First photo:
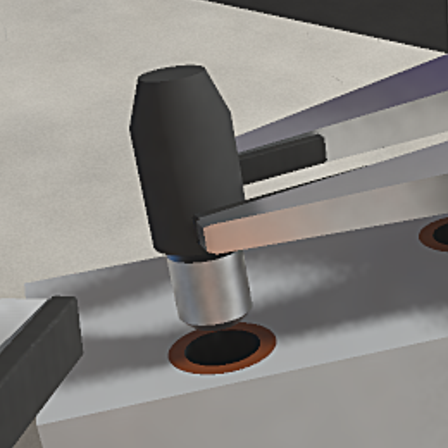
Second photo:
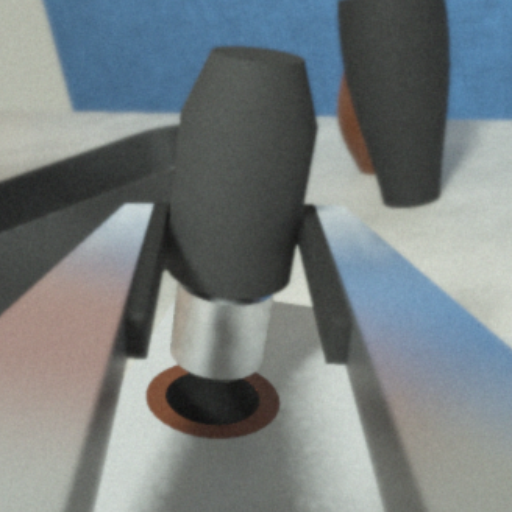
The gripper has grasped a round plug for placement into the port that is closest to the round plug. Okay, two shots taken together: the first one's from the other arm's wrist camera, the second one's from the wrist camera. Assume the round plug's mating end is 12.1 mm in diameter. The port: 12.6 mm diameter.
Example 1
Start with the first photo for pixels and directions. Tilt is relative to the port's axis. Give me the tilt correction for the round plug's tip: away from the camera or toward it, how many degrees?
Away from the camera, 3.6°
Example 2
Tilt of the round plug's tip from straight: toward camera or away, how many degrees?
Toward, 3.6°
